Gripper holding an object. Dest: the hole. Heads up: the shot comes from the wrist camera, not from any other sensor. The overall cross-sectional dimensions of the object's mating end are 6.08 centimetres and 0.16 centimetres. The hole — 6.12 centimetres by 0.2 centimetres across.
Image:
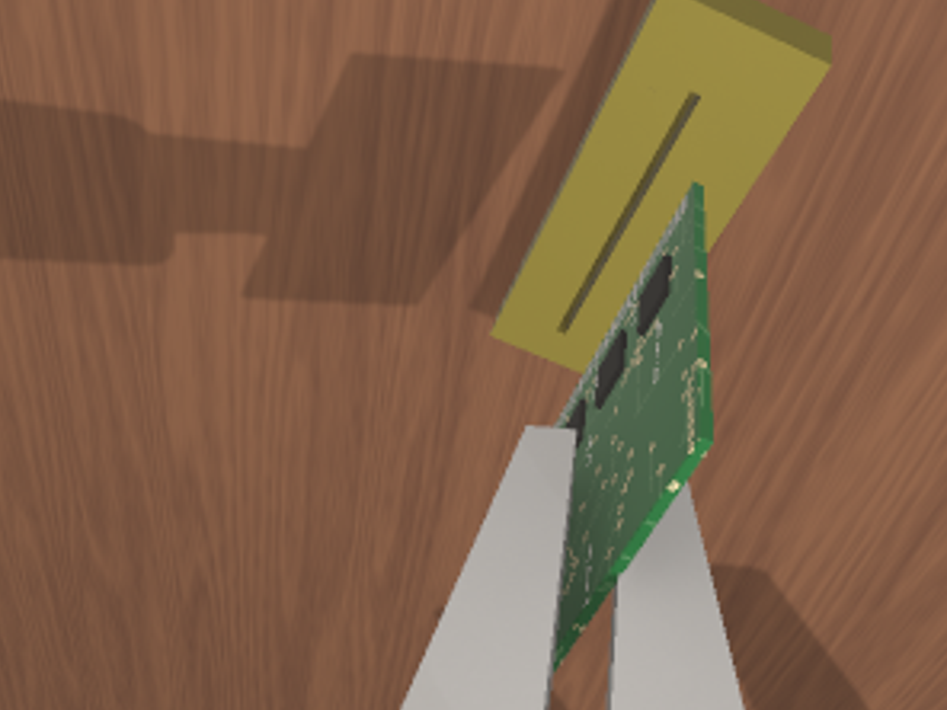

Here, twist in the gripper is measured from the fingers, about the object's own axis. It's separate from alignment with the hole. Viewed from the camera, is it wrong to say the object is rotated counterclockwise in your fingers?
Yes

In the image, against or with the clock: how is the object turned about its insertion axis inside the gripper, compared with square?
with the clock

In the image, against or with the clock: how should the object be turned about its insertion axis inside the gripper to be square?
against the clock

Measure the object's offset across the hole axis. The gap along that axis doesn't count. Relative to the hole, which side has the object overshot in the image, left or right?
Right

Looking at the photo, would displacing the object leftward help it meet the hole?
Yes

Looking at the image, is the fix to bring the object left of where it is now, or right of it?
The fix is to bring it left.

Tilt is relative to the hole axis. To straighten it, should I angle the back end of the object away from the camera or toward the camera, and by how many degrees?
Away from the camera, 9.0 degrees

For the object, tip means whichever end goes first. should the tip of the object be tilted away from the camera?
no

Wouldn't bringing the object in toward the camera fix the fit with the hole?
No

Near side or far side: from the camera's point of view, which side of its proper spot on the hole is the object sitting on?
Near side

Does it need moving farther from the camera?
Yes.

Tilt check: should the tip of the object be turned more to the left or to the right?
right
